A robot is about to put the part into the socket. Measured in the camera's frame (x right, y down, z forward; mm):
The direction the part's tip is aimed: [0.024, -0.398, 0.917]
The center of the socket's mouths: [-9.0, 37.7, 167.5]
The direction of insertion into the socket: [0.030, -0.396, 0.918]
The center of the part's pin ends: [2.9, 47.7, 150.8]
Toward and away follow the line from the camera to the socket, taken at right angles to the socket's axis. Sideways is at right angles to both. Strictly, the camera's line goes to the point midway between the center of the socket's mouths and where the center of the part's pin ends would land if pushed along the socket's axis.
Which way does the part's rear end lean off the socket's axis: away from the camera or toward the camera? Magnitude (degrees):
0°
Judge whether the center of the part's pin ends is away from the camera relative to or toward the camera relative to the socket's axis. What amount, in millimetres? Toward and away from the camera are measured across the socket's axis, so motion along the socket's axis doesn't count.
away, 1.7 mm
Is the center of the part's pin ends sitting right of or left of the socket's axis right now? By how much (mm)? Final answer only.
right, 12.6 mm
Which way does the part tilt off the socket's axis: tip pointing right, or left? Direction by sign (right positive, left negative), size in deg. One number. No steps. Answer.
0
